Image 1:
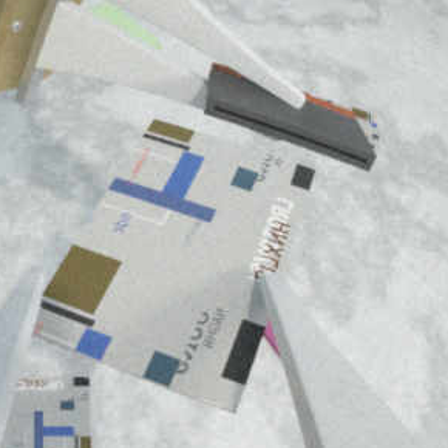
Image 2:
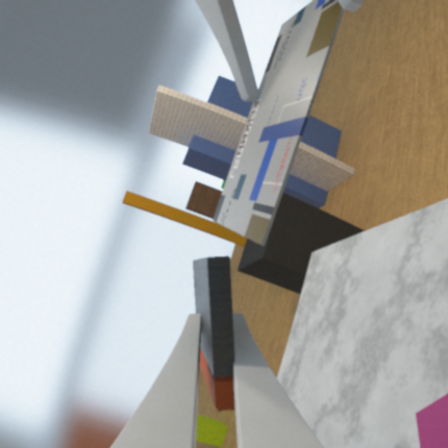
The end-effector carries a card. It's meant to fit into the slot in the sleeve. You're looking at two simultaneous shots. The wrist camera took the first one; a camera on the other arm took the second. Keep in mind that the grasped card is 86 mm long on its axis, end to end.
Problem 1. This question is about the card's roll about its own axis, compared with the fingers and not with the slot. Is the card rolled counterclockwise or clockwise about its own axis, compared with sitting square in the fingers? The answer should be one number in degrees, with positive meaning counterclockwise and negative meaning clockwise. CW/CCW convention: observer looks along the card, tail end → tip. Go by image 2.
-3
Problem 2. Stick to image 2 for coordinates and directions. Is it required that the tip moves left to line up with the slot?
Yes
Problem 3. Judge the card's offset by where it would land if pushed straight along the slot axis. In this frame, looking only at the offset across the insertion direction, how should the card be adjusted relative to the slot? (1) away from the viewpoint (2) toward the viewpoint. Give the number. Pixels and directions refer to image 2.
1
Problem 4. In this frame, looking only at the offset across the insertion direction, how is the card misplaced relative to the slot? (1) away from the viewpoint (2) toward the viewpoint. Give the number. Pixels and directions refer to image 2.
2
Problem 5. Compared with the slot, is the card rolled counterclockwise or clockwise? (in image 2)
Counterclockwise
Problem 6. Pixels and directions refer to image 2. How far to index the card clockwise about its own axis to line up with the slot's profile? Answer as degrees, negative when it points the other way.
8
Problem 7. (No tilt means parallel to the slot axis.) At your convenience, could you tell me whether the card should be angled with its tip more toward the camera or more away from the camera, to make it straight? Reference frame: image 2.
Toward
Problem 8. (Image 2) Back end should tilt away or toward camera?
away
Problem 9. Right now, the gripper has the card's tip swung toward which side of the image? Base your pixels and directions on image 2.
Left
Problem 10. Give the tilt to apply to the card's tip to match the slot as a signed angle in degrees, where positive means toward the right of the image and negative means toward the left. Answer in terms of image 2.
+21°
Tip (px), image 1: [233, 143]
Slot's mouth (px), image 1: [293, 134]
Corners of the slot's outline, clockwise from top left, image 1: [218, 107], [364, 159], [363, 162], [217, 110]
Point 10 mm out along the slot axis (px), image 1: [296, 146]
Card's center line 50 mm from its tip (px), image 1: [179, 257]
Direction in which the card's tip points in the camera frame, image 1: [0.37, -0.74, 0.56]
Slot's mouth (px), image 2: [207, 258]
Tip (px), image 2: [233, 230]
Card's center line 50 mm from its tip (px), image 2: [282, 87]
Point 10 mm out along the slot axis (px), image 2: [205, 230]
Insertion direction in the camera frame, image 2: [0.05, 0.99, 0.12]
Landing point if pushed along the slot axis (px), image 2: [234, 256]
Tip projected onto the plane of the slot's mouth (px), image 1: [233, 134]
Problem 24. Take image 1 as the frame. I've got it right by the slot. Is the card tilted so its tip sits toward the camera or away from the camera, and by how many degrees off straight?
Tip toward the camera, 13°
